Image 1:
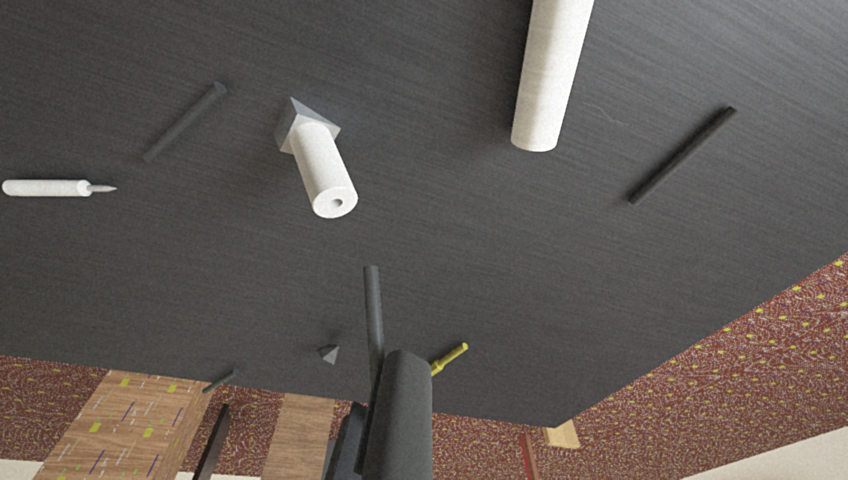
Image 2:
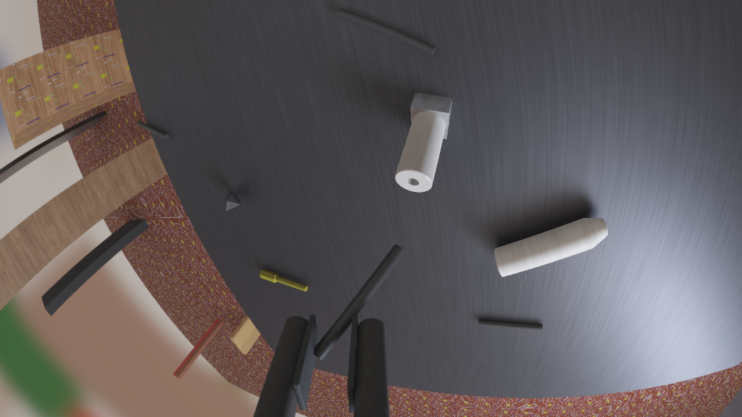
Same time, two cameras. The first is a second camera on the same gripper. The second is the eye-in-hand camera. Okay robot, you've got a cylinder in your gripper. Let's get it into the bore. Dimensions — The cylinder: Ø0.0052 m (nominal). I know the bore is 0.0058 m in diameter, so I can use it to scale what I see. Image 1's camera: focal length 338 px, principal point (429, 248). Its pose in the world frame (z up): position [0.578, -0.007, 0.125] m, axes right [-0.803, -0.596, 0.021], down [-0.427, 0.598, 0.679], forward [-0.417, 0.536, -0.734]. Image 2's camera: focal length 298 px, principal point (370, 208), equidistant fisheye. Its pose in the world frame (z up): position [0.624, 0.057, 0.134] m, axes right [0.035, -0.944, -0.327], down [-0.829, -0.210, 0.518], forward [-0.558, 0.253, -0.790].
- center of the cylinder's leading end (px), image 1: (370, 267)
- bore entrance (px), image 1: (335, 203)
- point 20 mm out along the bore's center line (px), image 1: (351, 244)
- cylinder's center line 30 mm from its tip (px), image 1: (376, 356)
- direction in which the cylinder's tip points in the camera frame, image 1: [-0.13, -0.93, 0.34]
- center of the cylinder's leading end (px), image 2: (399, 248)
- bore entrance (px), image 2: (413, 181)
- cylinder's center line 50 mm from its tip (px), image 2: (324, 346)
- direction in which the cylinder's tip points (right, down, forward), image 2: [0.58, -0.69, 0.43]
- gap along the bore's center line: 31.9 mm
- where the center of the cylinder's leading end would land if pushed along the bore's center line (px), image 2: (417, 185)
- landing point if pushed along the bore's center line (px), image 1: (343, 201)

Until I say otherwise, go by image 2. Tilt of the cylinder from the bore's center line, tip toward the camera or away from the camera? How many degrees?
away, 5°

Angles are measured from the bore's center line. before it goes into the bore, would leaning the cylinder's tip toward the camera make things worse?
no

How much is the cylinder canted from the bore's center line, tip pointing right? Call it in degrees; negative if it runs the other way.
18

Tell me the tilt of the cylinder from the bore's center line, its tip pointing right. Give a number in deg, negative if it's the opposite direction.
18

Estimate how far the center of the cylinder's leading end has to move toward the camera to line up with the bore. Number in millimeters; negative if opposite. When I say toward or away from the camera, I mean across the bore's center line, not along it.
2.0
